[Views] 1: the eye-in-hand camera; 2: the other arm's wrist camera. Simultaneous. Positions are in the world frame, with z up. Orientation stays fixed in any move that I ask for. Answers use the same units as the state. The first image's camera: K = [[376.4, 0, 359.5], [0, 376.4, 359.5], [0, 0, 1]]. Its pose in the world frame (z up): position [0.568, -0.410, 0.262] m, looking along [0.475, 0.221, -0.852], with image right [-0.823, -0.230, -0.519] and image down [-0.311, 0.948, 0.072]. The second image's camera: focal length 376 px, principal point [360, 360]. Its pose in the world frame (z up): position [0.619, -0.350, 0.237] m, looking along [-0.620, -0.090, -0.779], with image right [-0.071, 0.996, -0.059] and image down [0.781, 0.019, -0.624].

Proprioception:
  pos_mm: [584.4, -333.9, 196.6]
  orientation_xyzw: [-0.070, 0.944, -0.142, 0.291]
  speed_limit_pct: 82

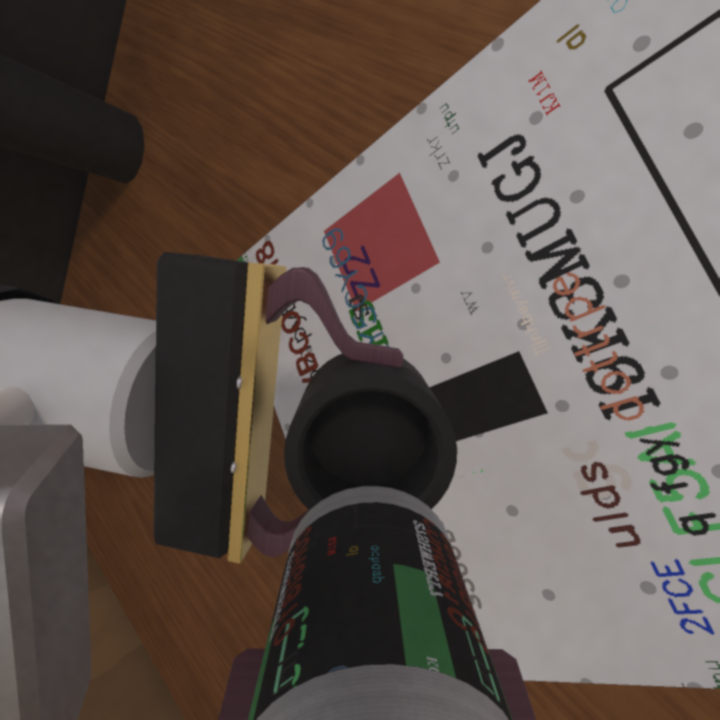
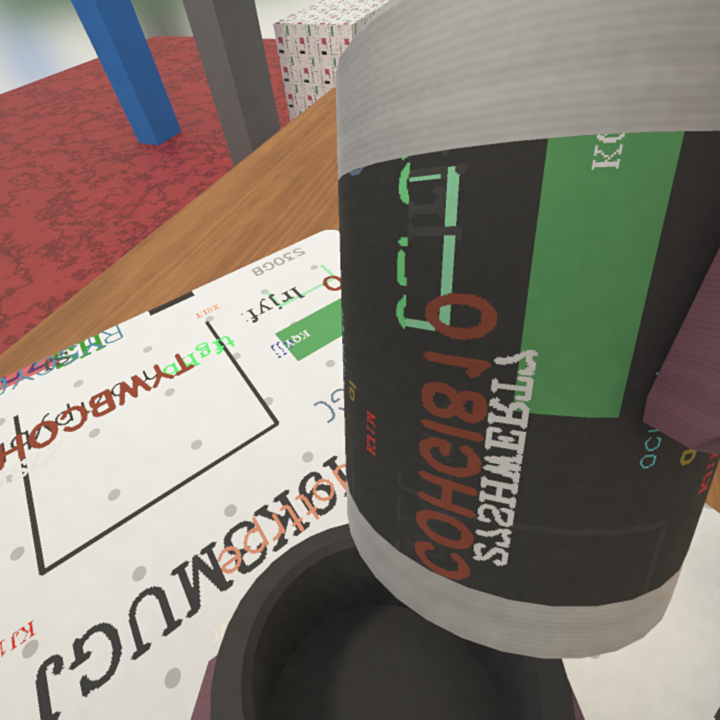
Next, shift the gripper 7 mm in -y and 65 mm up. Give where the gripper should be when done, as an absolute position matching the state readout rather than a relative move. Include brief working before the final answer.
Now at [584.4, -333.9, 196.6]
Move by [0.0, -7.0, 65.0]
x: 584.4 + 0.0 = 584.4
y: -333.9 - 7.0 = -340.9
z: 196.6 + 65.0 = 261.6
Final answer: [584.4, -340.9, 261.6]
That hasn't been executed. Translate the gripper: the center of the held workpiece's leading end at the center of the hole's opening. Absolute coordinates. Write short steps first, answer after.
Now at [584.4, -333.9, 196.6]
Move by [16.5, -16.0, -20.6]
x: 584.4 + 16.5 = 600.9
y: -333.9 - 16.0 = -349.9
z: 196.6 - 20.6 = 176.0
Final answer: [600.9, -349.9, 176.0]
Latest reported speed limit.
82%
